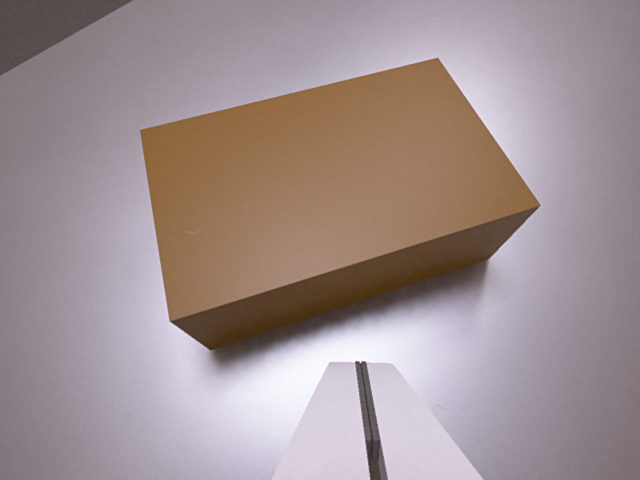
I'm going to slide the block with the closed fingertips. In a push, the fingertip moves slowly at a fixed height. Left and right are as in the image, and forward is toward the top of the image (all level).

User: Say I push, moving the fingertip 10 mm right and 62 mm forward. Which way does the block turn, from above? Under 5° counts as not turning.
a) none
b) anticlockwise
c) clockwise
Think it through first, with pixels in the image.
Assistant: The push goes from (360, 368) to (380, 188).
In the image, it goes mostly up.
The center of mass is at (327, 199). Projected to the push's height, it's at (327, 217).
The push's line passes right of the center of mass.
Pushing up, right of the center of mass, turns it counterclockwise.
Answer: b

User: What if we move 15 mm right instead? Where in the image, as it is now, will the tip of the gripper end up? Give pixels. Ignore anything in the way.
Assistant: (412, 368)

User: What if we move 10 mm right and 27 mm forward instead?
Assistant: (387, 280)

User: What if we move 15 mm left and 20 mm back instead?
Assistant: (304, 449)

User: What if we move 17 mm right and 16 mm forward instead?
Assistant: (413, 312)
